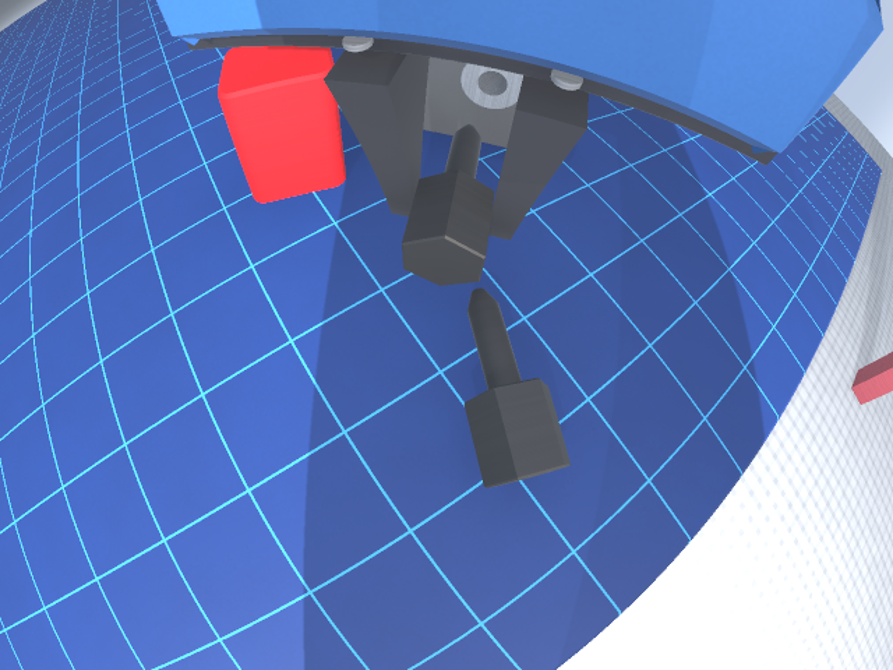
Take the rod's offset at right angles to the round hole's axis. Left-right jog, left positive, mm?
-3 mm
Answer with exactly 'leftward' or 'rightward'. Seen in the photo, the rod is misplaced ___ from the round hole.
leftward
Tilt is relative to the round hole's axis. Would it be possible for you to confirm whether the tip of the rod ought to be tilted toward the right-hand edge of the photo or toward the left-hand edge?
It ought to be tilted toward the right-hand edge.
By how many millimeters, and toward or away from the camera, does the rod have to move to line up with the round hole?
5 mm toward the camera.
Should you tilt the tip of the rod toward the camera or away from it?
away
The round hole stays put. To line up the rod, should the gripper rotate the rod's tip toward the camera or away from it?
Rotate the tip 2° away from the camera.
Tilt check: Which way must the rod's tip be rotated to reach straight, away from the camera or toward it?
The tip must be rotated 2° away from the camera.
